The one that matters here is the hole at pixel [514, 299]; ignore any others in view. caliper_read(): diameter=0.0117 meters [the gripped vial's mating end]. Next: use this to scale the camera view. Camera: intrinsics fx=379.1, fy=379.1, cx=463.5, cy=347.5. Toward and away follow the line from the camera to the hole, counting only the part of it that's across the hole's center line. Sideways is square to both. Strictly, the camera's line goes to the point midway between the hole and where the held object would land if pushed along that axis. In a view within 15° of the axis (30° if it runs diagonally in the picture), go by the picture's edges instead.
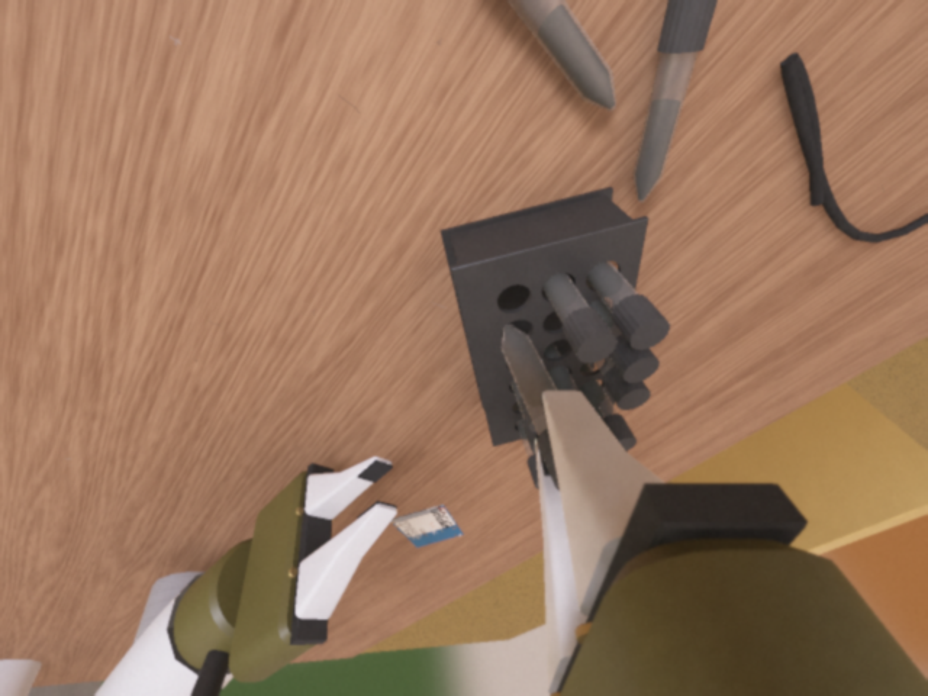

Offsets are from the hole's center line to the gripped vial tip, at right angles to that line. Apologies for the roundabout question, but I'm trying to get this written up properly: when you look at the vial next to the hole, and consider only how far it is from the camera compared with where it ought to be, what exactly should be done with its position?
Move it closer to the camera
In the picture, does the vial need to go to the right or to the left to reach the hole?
It needs to go to the right.
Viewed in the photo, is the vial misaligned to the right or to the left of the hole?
Left
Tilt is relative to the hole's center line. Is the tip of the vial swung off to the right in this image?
No.
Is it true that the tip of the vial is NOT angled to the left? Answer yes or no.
no
